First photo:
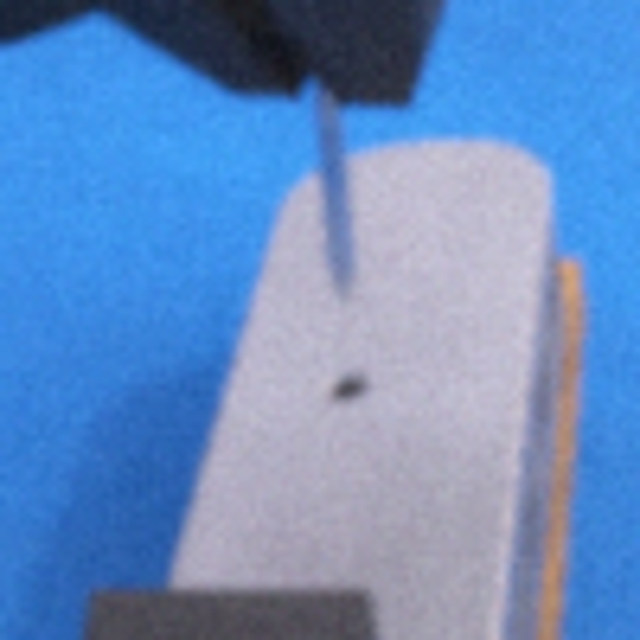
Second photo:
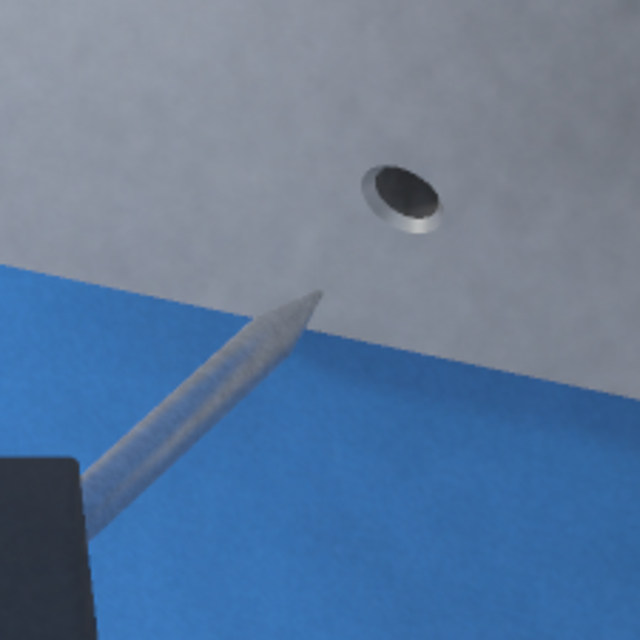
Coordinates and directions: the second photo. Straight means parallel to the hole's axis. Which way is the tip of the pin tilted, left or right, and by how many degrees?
Right, 12 degrees
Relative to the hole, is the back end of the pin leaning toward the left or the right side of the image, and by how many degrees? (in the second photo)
Toward the left side, 12 degrees
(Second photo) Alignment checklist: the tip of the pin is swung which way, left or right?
right
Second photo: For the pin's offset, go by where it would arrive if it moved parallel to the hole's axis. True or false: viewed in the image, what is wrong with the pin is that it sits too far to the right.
False
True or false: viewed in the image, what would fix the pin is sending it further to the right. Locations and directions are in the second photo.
True
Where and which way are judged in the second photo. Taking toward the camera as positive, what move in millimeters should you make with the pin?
-1 mm
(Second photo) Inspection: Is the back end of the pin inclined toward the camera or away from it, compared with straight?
The back end is inclined 4° away from the camera.
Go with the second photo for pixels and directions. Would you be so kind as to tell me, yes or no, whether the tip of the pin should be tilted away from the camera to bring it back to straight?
Yes
